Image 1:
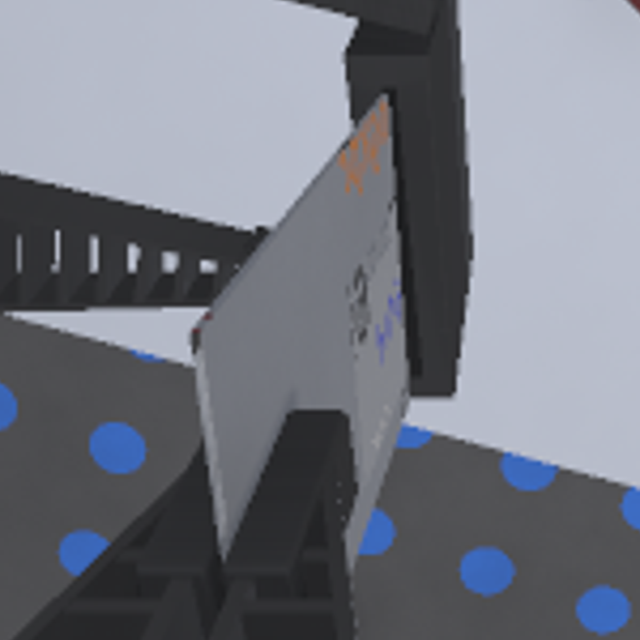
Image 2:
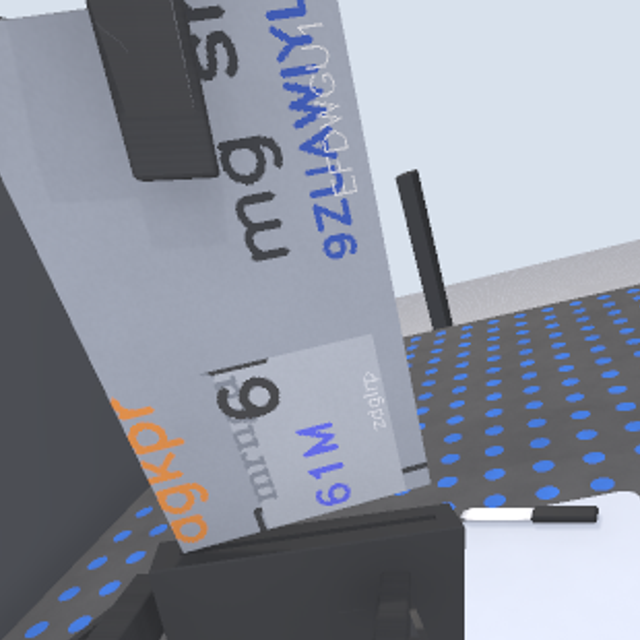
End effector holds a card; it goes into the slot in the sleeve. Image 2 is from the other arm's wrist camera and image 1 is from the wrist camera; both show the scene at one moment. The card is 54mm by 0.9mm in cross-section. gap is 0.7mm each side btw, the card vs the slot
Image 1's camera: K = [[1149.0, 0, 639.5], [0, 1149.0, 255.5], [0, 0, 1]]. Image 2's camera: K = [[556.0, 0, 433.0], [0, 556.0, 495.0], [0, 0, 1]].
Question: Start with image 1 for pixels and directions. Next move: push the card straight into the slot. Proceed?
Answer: No. Swing the card's rear end 5° to the right and 8° away from the viewer, pivoting on its tip. Move the card 1 mm to the right. Then slide it straight in.
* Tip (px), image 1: (396, 256)
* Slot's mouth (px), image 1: (403, 243)
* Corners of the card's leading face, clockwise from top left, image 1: (383, 102), (389, 102), (409, 396), (403, 396)
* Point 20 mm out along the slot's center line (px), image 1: (388, 310)
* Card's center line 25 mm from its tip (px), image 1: (365, 321)
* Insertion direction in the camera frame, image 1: [-0.06, -0.51, 0.86]
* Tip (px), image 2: (311, 516)
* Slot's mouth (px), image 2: (314, 533)
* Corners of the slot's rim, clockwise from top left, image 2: (181, 549), (433, 514), (435, 518), (180, 555)
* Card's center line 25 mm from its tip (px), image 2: (276, 409)
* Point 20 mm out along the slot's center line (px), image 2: (303, 448)
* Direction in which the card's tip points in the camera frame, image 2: [0.16, 0.85, 0.50]
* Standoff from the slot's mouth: 4 mm
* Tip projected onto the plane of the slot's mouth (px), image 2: (313, 535)
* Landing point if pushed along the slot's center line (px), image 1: (400, 242)
